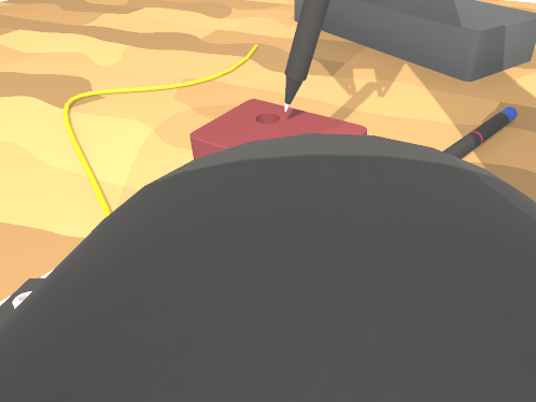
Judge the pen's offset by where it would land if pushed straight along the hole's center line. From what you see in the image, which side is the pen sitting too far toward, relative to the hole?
The right
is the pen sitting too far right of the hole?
yes
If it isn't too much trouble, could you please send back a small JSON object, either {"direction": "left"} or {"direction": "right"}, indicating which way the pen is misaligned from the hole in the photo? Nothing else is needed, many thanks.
{"direction": "right"}
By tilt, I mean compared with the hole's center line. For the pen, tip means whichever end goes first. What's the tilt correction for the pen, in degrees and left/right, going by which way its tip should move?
14.7° right
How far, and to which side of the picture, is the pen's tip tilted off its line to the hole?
14.7° to the left
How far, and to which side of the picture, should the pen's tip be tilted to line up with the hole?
14.7° to the right
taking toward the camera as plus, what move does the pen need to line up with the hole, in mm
-6.9 mm
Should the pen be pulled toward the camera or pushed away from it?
pushed
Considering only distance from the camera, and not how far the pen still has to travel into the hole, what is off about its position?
It is too close to the camera
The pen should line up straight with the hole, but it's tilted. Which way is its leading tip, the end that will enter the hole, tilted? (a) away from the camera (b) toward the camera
a
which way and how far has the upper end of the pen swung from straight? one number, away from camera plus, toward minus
-8.8°
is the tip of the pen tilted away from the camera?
yes
